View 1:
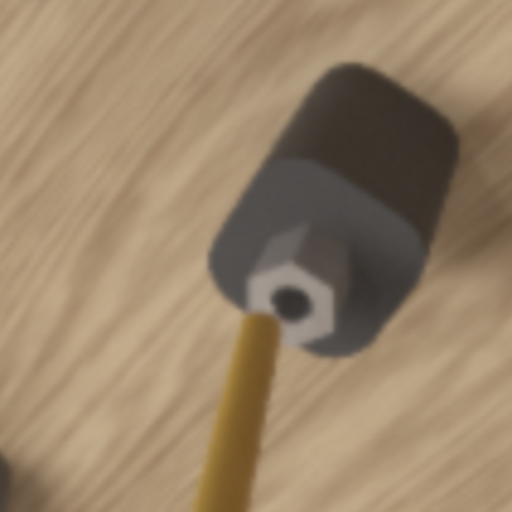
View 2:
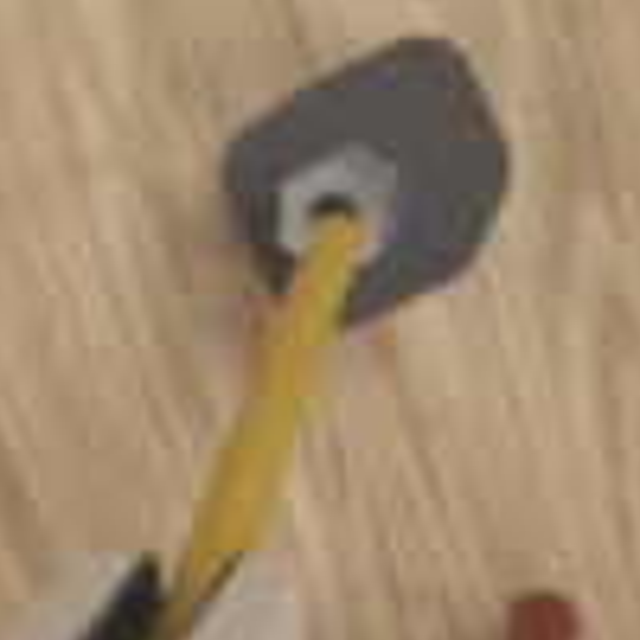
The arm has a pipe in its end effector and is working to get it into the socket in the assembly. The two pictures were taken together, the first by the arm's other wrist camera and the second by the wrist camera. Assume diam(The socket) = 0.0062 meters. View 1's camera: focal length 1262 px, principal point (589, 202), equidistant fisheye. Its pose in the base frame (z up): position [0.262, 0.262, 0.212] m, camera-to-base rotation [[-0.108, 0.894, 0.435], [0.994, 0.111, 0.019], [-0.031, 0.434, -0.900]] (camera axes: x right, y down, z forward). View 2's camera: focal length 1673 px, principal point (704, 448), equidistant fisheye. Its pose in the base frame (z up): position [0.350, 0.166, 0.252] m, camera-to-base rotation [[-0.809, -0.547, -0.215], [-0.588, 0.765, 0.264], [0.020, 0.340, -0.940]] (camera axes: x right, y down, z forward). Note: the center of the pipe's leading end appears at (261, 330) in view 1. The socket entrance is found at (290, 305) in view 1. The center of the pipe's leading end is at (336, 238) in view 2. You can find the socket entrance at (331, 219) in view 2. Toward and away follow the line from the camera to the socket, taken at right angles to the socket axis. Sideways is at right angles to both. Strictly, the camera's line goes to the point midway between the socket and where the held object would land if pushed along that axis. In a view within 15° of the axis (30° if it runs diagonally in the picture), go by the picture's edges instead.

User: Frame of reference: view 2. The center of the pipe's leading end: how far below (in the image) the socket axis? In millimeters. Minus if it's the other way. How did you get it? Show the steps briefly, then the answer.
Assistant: Tip at (336, 238), socket at (331, 219)
Gap along the axis ≈ 10.9 mm
Pushed straight in, it lands at (353, 218)
Its miss has a component of 0.2 px up in the image
Scale that way ≈ 8.08 px/mm
Offset = 0.2 / 8.08 = 0.0 mm
=> 0.0

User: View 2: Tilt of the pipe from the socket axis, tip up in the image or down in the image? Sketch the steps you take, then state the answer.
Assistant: Tip at (336, 238)
50 mm back along its center line: (249, 471)
If it were straight, that would be at (228, 366)
The difference has a component of 110.0 px down in the image
At about 10.85 px/mm, that's 110.0 / 10.85 = 10.1 mm
Its rear end leans asin(10.1 / 50) = 12° that way, so its tip points up in the image
=> Up

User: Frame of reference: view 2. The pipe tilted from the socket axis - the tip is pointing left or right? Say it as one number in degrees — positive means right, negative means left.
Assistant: -1
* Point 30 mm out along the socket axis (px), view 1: (237, 424)
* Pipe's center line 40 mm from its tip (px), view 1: (227, 481)
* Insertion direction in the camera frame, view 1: [0.03, -0.43, 0.90]
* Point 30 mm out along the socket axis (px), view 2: (276, 279)
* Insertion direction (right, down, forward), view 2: [-0.02, -0.34, 0.94]
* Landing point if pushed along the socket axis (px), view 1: (279, 291)

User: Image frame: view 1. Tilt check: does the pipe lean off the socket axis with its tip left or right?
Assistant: Left

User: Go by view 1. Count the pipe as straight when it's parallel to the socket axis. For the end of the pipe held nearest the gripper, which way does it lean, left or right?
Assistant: right
